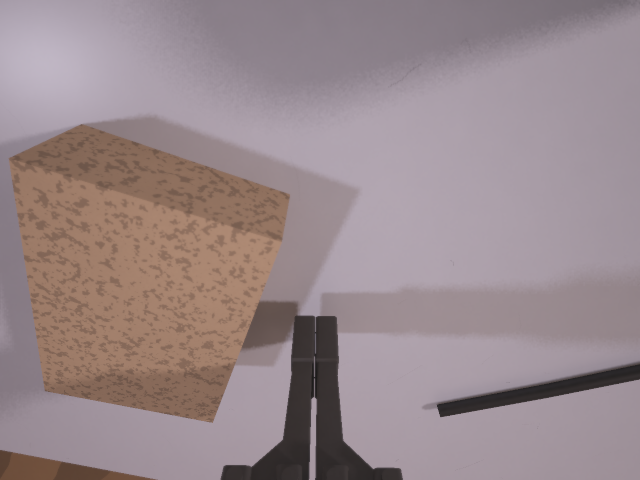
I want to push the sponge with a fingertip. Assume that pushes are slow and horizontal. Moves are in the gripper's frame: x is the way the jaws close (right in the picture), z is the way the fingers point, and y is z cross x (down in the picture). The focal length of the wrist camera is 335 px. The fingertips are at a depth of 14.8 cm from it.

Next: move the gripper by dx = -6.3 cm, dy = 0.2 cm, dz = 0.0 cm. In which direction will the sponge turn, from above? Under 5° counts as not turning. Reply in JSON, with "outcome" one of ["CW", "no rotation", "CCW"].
{"outcome": "CW"}
